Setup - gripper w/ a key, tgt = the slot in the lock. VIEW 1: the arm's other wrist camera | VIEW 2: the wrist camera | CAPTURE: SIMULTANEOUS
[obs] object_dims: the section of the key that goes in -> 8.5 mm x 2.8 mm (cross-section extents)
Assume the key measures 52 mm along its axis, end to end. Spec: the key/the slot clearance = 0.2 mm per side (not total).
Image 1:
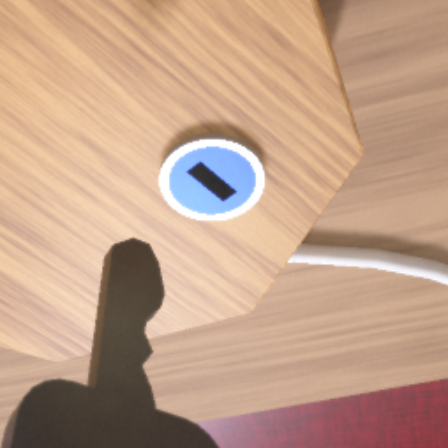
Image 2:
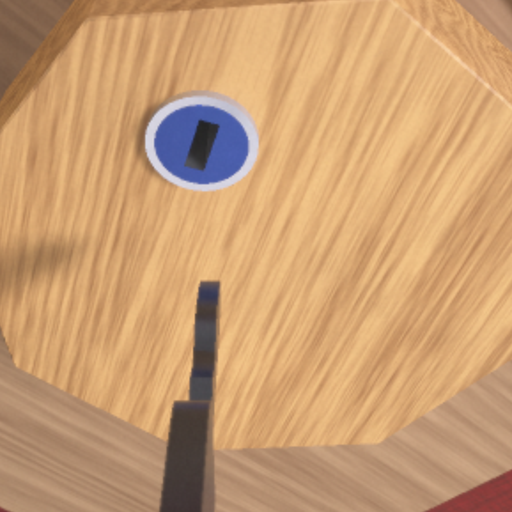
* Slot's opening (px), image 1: (212, 181)
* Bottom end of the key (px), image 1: (137, 246)
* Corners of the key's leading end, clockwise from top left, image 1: (133, 237), (149, 243), (140, 256), (124, 249)
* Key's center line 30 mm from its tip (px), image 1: (121, 436)
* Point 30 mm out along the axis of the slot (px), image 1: (216, 324)
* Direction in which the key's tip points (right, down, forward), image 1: [0.01, -0.59, 0.81]
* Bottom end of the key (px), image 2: (210, 287)
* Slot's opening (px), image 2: (201, 145)
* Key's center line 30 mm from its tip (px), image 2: (194, 478)
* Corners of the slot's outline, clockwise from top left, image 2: (199, 119), (220, 124), (203, 171), (184, 165)
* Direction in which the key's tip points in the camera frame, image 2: [0.01, -0.59, 0.81]
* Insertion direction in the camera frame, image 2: [0.01, -0.59, 0.81]
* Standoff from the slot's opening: 19 mm
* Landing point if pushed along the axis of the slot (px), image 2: (217, 204)
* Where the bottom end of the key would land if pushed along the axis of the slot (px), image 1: (144, 164)
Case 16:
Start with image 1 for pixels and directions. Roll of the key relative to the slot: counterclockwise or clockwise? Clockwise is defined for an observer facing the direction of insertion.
Counterclockwise
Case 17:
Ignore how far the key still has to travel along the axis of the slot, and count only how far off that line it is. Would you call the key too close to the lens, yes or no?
Yes
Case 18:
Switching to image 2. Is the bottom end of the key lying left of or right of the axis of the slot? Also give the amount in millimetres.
Right, 3 mm
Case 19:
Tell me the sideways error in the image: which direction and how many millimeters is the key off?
Right, 3 mm
